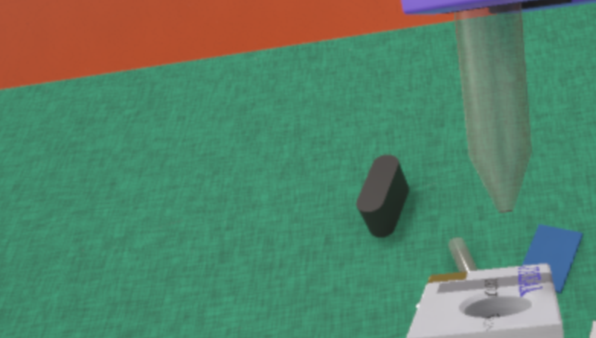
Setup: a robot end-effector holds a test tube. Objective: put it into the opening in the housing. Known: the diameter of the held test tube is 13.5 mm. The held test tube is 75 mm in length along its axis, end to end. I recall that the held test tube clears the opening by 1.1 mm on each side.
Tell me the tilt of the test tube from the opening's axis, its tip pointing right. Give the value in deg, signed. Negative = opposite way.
-1
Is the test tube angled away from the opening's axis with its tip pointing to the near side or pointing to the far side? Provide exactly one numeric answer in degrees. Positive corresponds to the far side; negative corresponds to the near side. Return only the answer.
-5
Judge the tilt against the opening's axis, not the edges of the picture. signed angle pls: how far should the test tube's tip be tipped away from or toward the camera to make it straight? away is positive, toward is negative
+5°
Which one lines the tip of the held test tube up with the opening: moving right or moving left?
Left
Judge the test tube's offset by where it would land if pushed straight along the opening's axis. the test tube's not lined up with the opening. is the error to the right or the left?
to the right
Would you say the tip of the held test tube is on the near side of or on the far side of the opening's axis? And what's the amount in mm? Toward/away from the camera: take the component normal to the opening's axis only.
Far side, 3 mm
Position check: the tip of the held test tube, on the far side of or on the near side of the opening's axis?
Far side
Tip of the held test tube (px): (505,211)
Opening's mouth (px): (497,303)
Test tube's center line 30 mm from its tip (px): (492,62)
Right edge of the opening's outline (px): (531,299)
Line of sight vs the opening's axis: 70°
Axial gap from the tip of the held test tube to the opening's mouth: 20 mm
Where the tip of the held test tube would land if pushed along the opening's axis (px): (515,296)
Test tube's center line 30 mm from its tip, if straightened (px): (489,61)
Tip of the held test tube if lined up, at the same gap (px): (486,216)
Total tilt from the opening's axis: 6°
